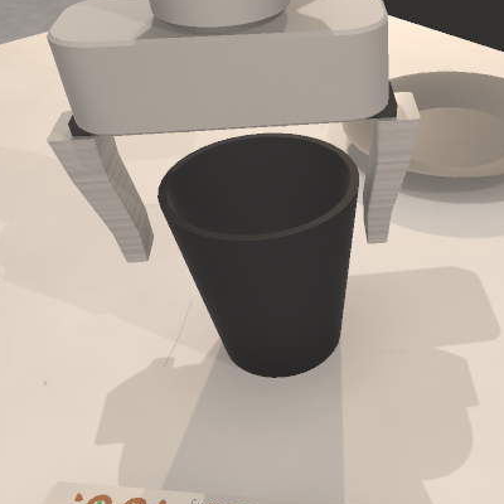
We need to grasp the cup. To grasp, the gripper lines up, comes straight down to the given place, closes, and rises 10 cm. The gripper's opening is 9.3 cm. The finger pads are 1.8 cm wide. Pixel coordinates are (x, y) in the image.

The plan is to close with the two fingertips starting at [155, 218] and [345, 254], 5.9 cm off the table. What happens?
A finger hits the cup on the way in.
